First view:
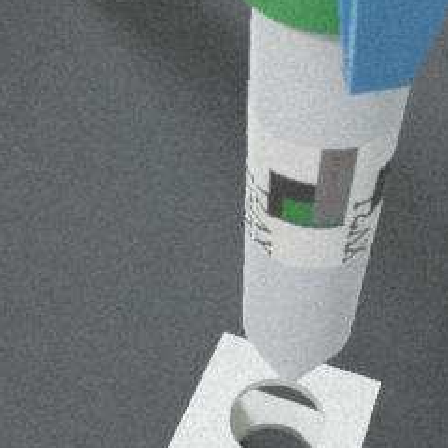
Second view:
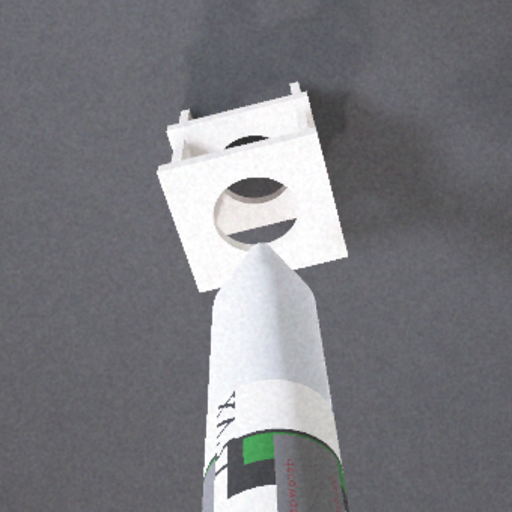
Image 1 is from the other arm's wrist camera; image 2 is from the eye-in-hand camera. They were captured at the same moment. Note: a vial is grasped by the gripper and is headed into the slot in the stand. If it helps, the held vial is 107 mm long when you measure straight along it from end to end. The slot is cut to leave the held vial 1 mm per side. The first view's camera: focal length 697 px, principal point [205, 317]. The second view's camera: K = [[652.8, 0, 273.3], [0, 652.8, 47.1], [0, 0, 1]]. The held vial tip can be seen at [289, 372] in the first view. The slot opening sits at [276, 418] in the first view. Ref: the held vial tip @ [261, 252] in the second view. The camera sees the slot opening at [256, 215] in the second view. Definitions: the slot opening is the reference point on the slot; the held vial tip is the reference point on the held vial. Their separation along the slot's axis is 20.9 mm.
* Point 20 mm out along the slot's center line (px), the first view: [281, 379]
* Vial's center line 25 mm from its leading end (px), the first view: [297, 311]
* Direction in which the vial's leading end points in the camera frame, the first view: [0.02, 0.60, 0.80]
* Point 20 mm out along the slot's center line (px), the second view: [258, 258]
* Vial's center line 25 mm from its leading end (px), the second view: [265, 320]
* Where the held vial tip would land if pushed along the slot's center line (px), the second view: [259, 208]
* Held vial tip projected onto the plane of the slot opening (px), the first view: [283, 413]
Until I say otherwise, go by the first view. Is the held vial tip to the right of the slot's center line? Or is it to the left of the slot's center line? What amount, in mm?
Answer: 2 mm right
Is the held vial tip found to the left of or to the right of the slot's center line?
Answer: Right
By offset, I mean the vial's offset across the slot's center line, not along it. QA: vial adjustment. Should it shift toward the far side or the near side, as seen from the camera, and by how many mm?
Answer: Near side, 2 mm
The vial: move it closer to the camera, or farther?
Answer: Closer
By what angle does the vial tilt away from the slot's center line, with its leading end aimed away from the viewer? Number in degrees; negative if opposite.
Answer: 0
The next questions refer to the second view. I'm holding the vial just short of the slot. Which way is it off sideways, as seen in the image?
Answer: Right.
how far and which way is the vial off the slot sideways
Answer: 1 mm right
